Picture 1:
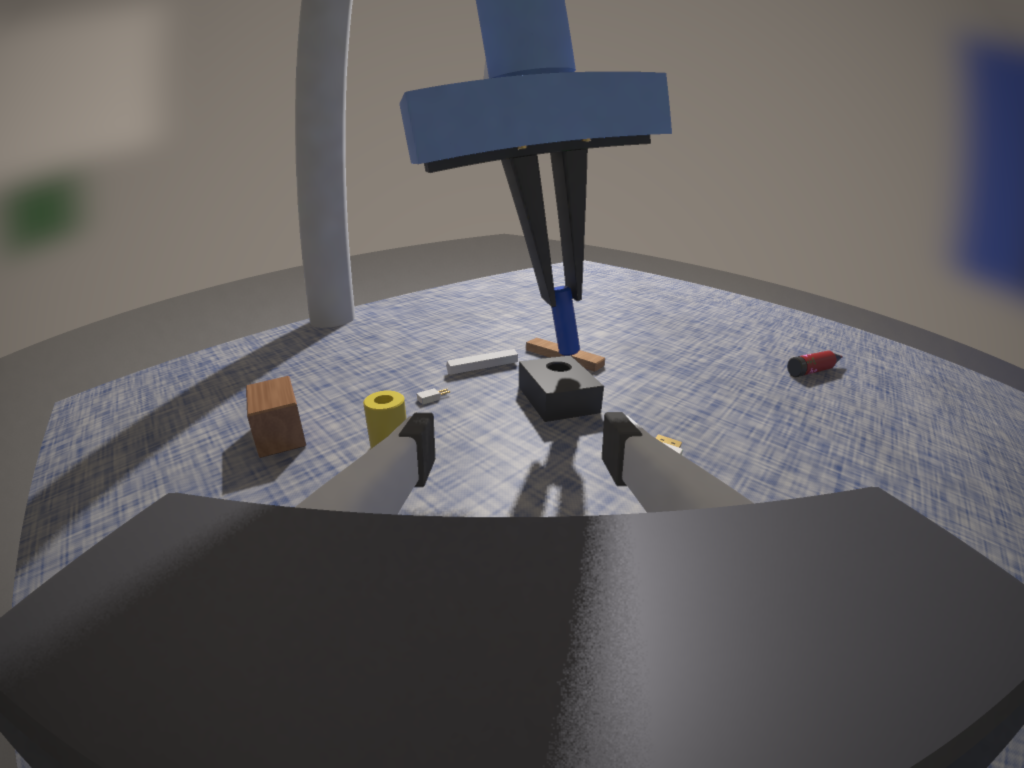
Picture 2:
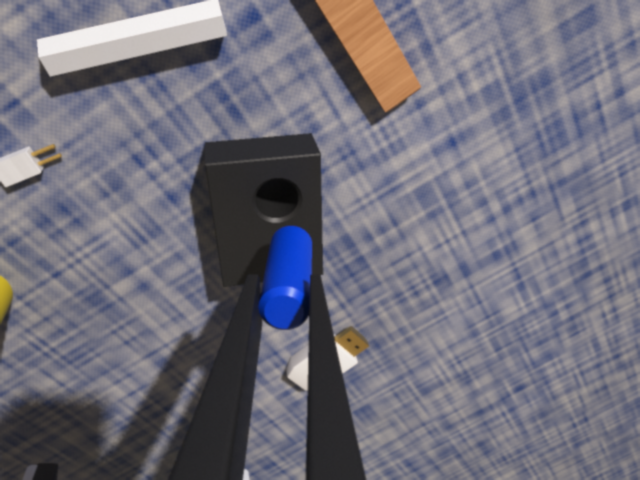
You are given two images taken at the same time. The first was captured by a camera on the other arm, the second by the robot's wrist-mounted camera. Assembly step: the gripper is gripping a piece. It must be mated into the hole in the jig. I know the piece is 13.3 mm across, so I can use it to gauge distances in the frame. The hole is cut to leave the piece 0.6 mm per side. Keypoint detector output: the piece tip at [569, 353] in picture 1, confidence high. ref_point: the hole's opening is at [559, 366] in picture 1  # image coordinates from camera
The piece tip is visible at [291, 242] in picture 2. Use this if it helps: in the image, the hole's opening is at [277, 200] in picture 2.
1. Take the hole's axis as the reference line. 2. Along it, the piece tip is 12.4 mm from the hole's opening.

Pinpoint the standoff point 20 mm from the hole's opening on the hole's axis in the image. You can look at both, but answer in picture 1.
[560, 336]
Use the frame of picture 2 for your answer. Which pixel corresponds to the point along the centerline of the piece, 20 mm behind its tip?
[288, 272]
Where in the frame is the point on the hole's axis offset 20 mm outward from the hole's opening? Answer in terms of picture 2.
[284, 231]
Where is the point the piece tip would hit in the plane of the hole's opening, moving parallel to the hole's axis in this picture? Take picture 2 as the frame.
[286, 223]
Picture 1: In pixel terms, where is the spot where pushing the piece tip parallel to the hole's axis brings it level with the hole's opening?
[568, 371]
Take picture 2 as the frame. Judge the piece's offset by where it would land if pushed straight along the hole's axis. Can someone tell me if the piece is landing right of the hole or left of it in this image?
It's landing right of it.
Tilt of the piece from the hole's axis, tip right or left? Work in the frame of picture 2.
right
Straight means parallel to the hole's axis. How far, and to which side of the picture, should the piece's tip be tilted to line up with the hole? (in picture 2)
9° to the left
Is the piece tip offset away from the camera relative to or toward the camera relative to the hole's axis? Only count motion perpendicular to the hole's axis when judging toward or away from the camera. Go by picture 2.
away
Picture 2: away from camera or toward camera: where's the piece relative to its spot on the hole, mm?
away from camera, 9.4 mm
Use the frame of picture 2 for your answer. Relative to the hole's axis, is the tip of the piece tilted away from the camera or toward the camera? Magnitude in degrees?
9° away
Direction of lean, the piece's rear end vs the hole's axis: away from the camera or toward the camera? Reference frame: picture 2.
toward
